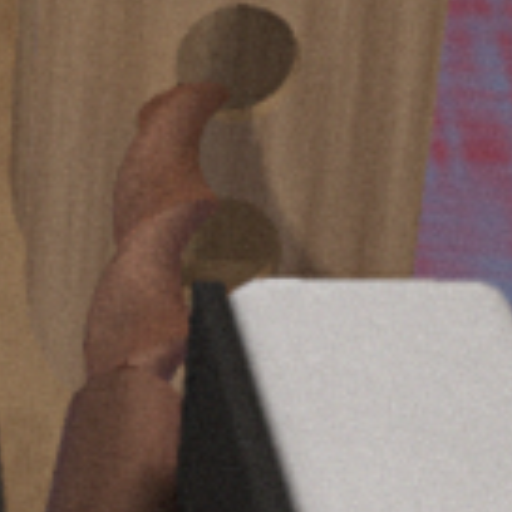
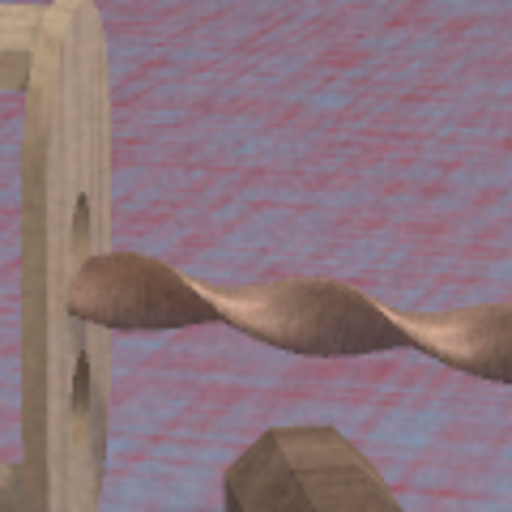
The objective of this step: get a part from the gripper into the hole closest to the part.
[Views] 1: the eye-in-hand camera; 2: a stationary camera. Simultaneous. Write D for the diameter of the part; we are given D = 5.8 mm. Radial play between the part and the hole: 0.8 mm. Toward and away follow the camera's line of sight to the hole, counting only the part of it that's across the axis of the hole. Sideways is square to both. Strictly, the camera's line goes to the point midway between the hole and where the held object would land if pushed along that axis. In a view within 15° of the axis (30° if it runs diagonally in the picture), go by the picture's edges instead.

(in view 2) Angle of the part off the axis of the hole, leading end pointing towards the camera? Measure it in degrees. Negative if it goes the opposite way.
-10
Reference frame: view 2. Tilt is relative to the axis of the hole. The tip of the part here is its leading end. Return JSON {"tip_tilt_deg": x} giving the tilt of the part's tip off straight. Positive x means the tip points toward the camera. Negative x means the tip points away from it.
{"tip_tilt_deg": -10}
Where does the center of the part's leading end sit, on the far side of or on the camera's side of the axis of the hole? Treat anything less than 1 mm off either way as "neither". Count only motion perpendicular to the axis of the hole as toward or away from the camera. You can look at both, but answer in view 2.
camera's side
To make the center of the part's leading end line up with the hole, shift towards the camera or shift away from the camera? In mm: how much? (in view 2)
2.4 mm away
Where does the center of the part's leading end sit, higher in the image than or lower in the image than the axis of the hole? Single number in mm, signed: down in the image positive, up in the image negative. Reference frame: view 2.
3.2
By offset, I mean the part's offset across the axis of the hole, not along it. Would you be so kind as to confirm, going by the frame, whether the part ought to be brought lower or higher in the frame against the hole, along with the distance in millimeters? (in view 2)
Higher, 3.2 mm
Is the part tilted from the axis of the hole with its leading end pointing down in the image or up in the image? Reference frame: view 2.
up
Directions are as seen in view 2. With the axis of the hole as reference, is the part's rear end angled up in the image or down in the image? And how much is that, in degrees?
5° down
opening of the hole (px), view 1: (237, 64)
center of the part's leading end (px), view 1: (182, 106)
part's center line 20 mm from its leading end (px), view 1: (155, 265)
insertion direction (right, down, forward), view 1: [-0.01, -0.42, 0.91]
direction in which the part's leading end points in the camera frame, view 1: [0.18, -0.44, 0.88]
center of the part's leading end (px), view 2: (81, 284)
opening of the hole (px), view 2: (80, 241)
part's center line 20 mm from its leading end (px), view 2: (338, 319)
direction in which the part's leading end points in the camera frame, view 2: [-0.97, -0.10, 0.24]
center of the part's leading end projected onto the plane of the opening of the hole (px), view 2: (71, 284)
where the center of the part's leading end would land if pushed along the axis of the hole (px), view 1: (181, 101)
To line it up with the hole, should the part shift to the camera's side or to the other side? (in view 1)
the camera's side
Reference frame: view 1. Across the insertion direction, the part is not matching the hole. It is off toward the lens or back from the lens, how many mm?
Back from the lens, 1.0 mm.
